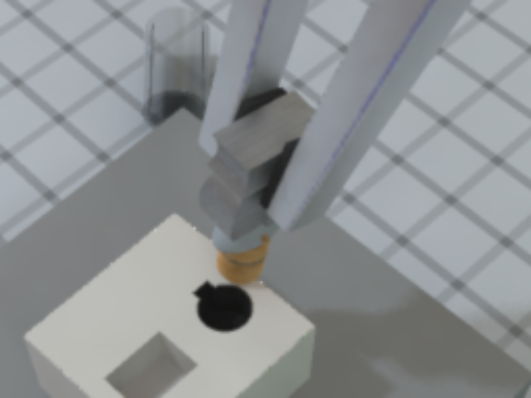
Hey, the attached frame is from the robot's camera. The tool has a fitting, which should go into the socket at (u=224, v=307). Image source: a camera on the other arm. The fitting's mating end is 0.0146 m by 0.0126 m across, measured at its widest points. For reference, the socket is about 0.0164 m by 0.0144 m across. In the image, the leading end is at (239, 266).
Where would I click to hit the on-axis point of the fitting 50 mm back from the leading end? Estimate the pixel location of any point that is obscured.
(270, 136)
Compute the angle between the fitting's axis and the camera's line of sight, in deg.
37°
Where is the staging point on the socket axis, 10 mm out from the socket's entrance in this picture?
(224, 286)
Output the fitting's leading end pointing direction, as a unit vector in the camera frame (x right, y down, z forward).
[-0.11, 0.48, 0.87]
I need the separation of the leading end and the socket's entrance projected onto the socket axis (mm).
1 mm
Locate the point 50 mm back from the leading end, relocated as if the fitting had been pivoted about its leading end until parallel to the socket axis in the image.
(239, 141)
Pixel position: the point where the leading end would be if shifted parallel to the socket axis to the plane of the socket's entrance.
(239, 268)
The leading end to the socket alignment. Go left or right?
left
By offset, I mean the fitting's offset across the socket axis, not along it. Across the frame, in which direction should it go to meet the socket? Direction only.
left
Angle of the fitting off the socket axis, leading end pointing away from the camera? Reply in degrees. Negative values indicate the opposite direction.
-2
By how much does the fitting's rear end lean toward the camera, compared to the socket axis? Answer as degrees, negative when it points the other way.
-2
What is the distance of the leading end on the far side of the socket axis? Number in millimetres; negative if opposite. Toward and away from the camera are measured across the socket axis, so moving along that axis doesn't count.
+13
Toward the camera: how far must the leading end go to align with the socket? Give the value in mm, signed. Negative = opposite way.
+13
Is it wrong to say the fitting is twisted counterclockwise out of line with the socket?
Yes
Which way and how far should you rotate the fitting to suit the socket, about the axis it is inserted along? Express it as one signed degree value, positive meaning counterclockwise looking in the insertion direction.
+6°
